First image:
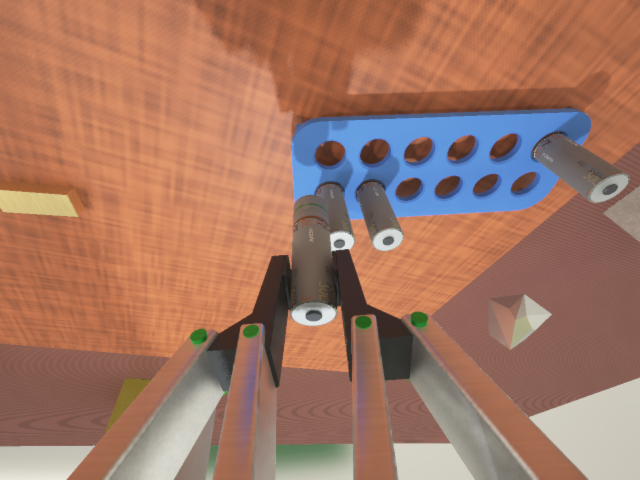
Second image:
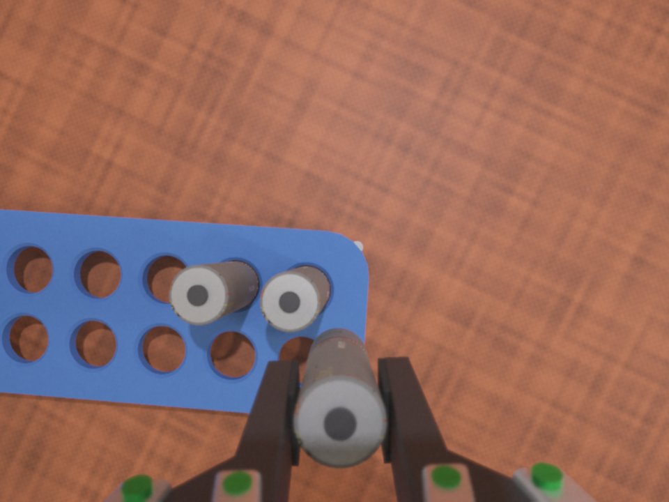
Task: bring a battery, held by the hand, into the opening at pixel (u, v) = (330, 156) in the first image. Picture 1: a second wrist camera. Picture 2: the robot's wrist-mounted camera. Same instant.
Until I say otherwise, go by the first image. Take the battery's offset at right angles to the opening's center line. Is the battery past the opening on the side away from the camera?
Yes
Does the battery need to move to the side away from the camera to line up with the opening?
No
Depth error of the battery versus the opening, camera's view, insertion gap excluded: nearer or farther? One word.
farther
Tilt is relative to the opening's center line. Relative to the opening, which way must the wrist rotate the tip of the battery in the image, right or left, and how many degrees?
Left, 3 degrees
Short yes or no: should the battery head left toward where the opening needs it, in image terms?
No
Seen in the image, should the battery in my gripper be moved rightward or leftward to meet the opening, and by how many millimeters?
Rightward, 16.6 mm
